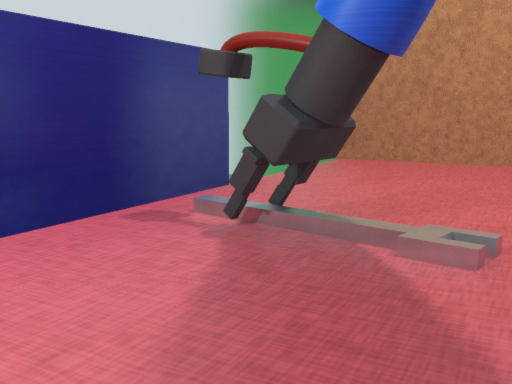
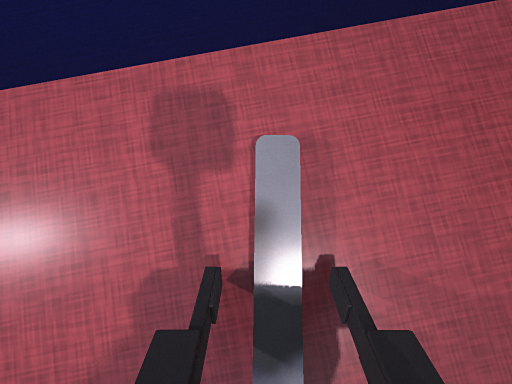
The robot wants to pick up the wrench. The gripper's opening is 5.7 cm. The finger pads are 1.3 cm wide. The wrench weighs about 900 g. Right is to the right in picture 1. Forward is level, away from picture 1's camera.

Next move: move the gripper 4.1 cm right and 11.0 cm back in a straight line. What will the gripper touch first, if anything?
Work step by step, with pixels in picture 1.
Path of the gripper's tip: [253, 209] to [307, 237]
Height above the table: 1.0 cm to 1.0 cm
After 3.3 cm, a finger hits the wrench at [281, 206].
Answer: The wrench
